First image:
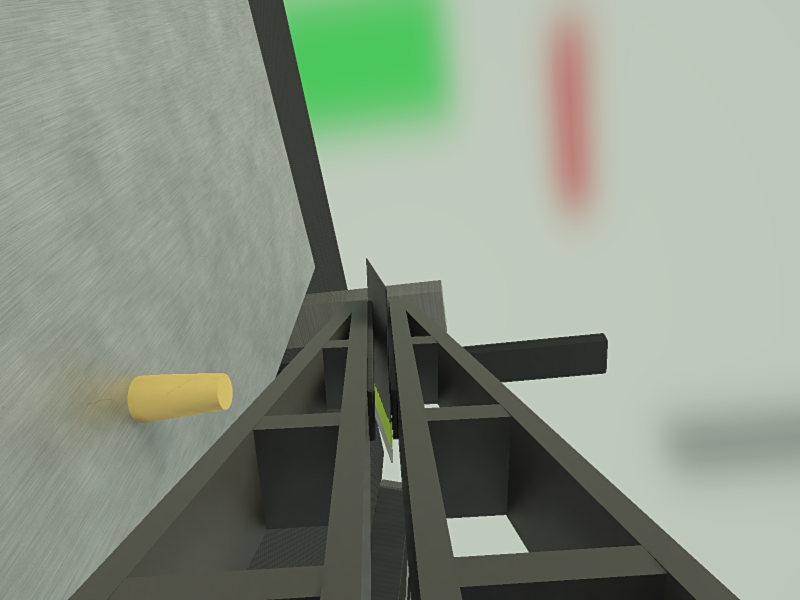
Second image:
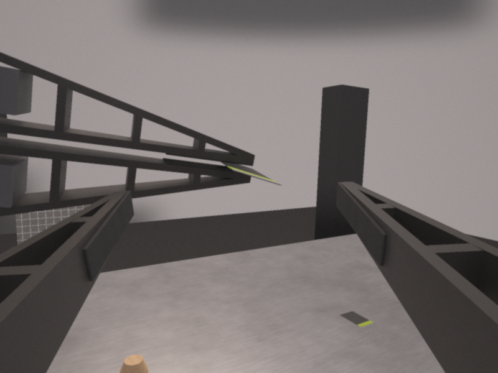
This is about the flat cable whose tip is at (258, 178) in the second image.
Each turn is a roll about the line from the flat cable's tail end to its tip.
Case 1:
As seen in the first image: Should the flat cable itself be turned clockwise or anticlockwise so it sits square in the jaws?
clockwise
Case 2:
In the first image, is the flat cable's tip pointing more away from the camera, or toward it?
away
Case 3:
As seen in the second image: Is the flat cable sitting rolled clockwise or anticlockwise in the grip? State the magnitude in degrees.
9.6° clockwise
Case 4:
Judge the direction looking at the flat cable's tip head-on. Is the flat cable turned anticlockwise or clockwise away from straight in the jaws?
clockwise
